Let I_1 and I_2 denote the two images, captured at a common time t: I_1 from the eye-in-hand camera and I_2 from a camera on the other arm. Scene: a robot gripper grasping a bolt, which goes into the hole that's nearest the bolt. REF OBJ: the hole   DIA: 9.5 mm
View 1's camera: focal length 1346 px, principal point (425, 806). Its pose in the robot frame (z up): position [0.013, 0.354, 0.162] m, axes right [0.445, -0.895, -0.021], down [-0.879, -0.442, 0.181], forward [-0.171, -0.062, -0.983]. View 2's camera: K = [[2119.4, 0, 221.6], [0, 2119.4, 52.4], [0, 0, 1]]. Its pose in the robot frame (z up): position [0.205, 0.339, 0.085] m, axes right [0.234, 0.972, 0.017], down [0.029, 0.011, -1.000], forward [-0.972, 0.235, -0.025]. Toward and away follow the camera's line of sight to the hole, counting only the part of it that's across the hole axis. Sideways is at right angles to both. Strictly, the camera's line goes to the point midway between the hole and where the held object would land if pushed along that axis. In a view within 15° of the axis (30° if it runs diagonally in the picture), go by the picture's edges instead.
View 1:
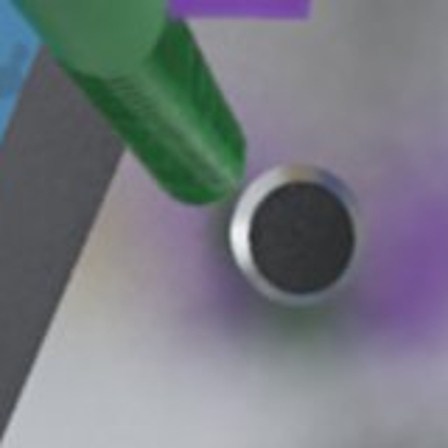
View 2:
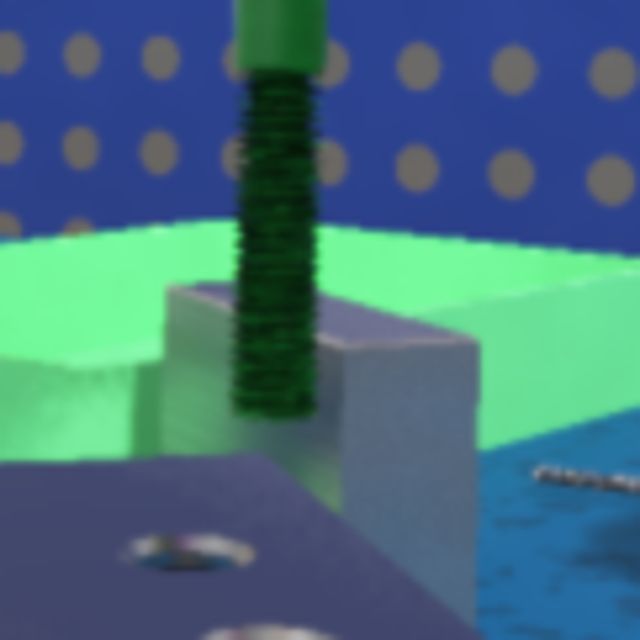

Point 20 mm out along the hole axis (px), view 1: (268, 169)
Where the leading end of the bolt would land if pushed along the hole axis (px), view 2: (270, 549)
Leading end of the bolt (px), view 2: (272, 413)
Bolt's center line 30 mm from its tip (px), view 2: (280, 60)
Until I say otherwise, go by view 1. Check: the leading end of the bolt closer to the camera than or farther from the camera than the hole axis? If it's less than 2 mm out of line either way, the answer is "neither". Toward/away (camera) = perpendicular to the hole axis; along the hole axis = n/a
Farther
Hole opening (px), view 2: (186, 552)
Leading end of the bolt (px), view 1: (198, 155)
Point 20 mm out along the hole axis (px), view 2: (190, 316)
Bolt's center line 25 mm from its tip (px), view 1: (118, 32)
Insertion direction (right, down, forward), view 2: [-0.02, 1.00, 0.03]
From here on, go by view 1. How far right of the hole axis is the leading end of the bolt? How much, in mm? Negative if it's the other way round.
-4.0
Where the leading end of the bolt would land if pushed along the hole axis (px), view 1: (223, 195)
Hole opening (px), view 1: (299, 235)
